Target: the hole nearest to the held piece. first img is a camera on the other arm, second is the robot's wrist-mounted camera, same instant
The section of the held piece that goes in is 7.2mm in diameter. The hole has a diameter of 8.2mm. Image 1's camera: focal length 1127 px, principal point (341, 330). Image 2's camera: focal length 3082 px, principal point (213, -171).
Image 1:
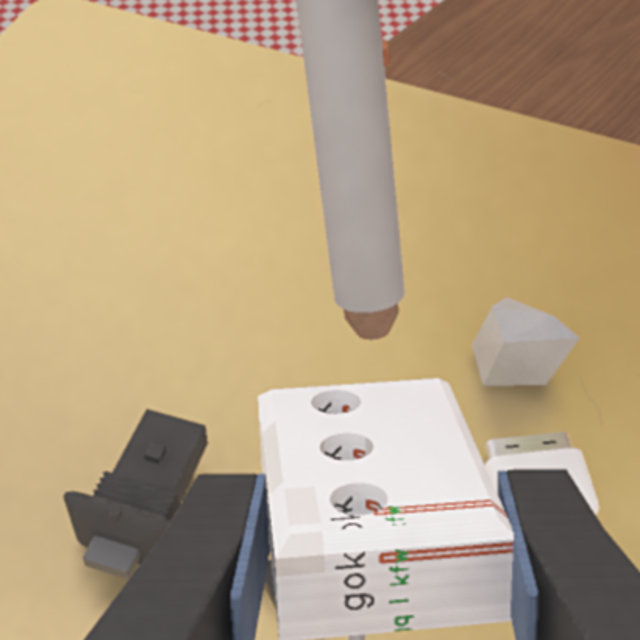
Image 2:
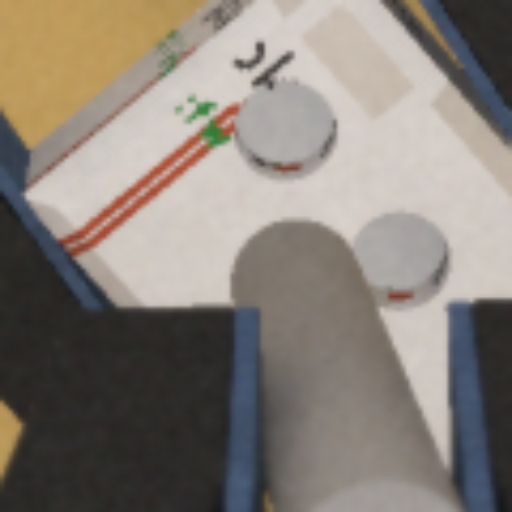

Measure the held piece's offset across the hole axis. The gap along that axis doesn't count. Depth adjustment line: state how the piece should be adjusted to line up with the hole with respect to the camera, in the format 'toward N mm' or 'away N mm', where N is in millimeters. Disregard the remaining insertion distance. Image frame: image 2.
toward 4 mm
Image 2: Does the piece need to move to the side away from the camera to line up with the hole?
No
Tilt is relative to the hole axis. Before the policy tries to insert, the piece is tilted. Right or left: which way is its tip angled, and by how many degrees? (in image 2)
Left, 2 degrees
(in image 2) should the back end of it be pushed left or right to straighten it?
left
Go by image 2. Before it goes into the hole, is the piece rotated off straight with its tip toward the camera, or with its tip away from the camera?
It's rotated with its tip away from the camera.
